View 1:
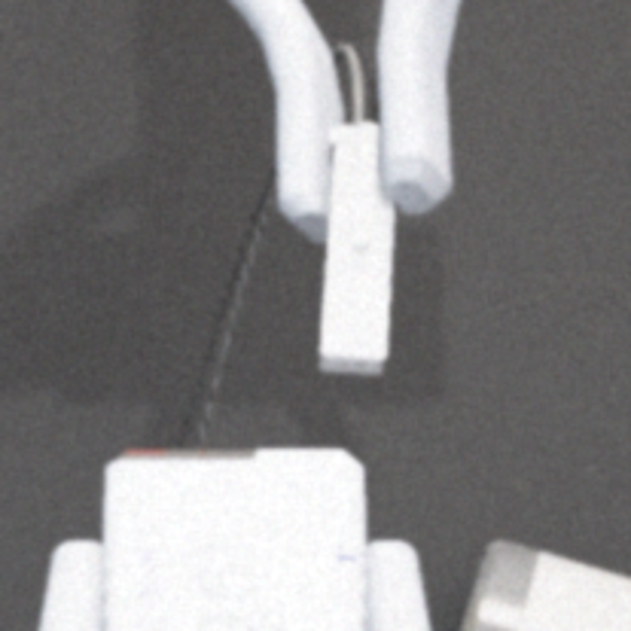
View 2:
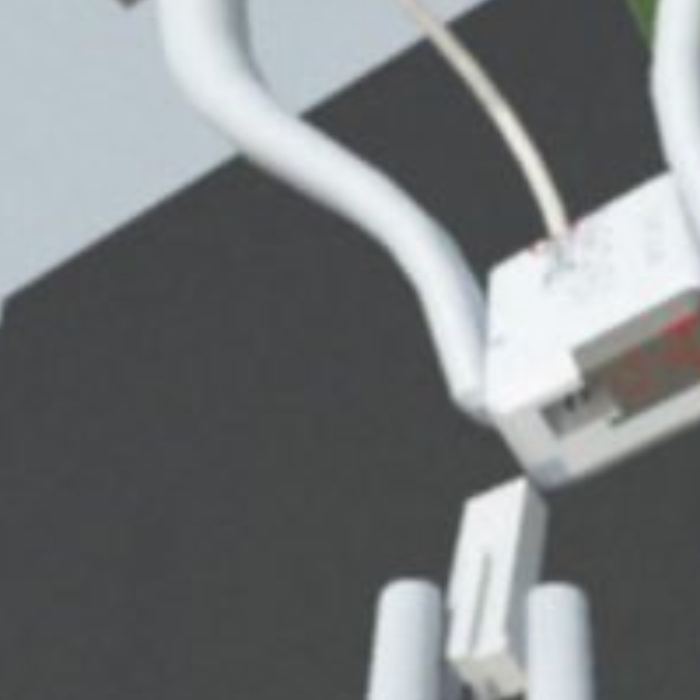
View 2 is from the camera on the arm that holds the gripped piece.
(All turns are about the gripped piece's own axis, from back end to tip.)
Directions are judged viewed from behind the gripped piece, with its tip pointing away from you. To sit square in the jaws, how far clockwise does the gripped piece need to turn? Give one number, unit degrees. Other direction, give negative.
31

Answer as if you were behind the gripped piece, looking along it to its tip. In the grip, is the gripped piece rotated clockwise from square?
No
